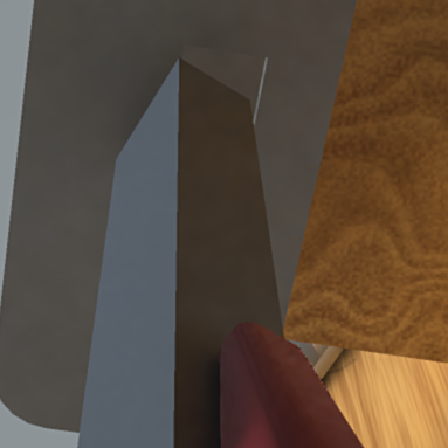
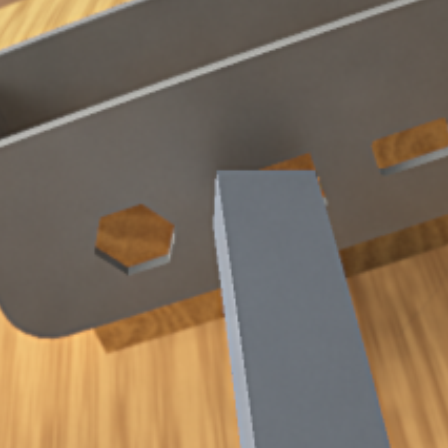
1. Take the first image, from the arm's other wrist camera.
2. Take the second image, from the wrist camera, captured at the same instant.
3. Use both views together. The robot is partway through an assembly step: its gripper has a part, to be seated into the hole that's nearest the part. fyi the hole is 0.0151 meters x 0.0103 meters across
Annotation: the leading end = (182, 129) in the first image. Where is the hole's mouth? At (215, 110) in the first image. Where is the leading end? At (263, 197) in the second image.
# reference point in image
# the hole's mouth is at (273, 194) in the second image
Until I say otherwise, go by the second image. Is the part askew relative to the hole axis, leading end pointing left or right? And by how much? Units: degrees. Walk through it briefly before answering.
Leading end at (263, 197)
50 mm back along its center line: (309, 433)
If it were straight, that would be at (309, 433)
The difference has a component of 0.0 px right
At about 8.73 px/mm, that's 0.0 / 8.73 = 0.0 mm
Its rear end leans asin(0.0 / 50) = 0° that way
Answer: 0°

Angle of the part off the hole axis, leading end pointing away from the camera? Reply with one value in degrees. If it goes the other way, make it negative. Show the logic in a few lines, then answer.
Leading end at (263, 197)
50 mm back along its center line: (309, 433)
If it were straight, that would be at (309, 433)
The difference has a component of 0.0 px closer to the camera
At about 6.05 px/mm, that's 0.0 / 6.05 = 0.0 mm
Its rear end leans asin(0.0 / 50) = 0° that way
Answer: 0

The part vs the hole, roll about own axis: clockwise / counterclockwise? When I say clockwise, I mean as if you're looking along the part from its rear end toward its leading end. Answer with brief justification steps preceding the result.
Across its leading end, its midline runs from (214, 197) to (311, 197)
Matched to the hole, that would run from (217, 212) to (309, 181)
So it's rolled about 22° clockwise
Answer: Clockwise

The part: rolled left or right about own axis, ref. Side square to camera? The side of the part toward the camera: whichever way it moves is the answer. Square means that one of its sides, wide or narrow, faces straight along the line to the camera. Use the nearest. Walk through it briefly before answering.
Across its leading end, its midline runs from (214, 197) to (311, 197)
Square to the camera, that would run from (215, 207) to (311, 187)
So it's rolled about 14° right
Answer: Right

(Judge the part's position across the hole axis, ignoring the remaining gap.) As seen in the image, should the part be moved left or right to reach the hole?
Right

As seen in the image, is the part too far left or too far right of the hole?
Too far left

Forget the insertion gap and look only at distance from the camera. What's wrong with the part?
Too close to the camera.

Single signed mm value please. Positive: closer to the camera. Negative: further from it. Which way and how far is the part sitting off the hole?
3.8
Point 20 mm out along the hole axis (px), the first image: (219, 166)
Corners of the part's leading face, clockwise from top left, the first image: (179, 56), (249, 99), (185, 197), (116, 158)
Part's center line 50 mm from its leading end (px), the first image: (181, 315)
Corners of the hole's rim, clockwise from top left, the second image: (217, 183), (309, 152), (327, 204), (238, 234)
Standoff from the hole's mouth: 6.0 mm
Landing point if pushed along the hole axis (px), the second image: (259, 176)
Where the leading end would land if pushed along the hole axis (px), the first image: (182, 113)
